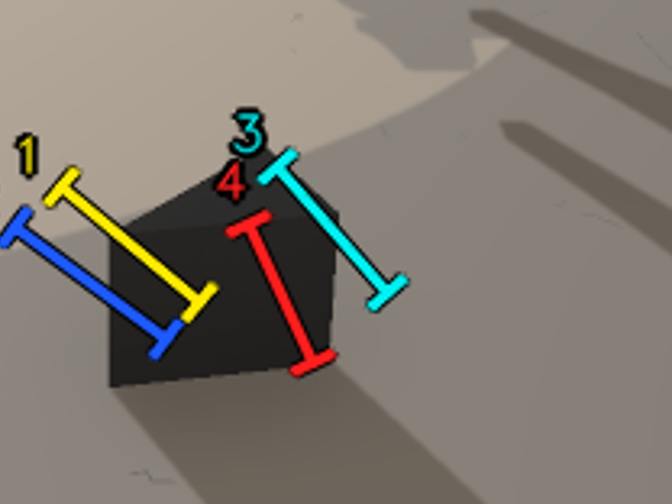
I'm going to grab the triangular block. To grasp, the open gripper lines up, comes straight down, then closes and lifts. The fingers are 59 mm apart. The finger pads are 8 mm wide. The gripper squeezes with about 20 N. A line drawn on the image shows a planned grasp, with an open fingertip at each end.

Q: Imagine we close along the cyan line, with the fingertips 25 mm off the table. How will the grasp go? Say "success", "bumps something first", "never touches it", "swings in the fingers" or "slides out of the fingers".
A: never touches it
